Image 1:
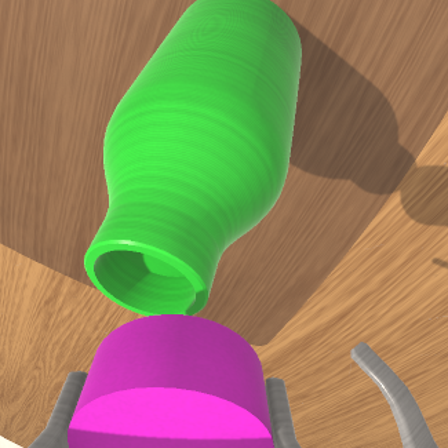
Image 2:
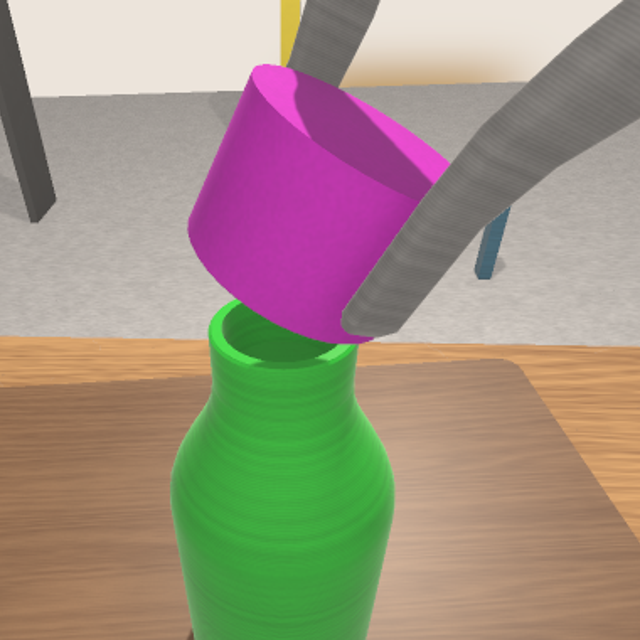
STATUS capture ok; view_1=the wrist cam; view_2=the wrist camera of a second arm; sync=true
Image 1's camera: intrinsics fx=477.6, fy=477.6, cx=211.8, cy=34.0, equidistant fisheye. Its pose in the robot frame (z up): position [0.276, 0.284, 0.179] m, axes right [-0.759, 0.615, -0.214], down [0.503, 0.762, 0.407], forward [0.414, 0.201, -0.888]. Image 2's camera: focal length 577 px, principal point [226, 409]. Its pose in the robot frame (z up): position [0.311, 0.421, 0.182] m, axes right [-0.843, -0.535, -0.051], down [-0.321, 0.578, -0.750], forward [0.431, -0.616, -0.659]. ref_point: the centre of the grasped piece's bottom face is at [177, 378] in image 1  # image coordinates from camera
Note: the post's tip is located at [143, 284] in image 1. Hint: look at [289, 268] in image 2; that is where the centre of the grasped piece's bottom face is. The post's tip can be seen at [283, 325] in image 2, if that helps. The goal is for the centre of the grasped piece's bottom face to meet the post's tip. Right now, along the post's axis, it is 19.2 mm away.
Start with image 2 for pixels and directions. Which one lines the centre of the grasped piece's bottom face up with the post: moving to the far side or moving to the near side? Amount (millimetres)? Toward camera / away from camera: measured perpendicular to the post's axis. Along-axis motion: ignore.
Far side, 13.5 mm

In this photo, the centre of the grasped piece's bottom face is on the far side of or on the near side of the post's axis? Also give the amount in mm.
Near side, 13.5 mm

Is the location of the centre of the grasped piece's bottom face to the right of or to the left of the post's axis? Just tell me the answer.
Right

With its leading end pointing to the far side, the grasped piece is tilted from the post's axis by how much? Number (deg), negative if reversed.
1

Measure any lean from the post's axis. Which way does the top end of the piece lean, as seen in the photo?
Right
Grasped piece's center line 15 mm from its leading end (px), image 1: [172, 429]
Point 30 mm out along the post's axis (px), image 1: [95, 398]
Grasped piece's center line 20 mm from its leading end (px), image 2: [362, 147]
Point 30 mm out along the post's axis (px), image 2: [285, 166]
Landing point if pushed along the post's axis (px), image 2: [287, 367]
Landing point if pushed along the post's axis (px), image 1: [199, 306]

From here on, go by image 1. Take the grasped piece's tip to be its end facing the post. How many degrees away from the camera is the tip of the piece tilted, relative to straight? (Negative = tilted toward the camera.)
27°

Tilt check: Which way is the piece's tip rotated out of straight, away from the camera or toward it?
The tip is rotated 27° away from the camera.
